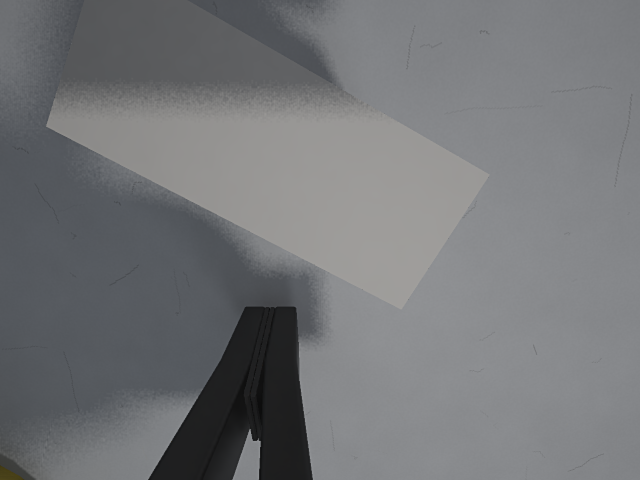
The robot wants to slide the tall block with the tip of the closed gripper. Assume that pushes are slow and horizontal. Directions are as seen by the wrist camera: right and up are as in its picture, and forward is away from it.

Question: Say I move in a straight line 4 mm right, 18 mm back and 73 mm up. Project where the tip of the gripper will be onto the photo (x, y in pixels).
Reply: (278, 96)

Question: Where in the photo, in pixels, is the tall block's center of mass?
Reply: (301, 154)

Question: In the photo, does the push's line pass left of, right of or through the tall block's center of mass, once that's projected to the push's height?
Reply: Left of it

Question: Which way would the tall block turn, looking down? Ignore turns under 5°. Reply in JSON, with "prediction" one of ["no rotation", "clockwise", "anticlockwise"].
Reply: {"prediction": "clockwise"}
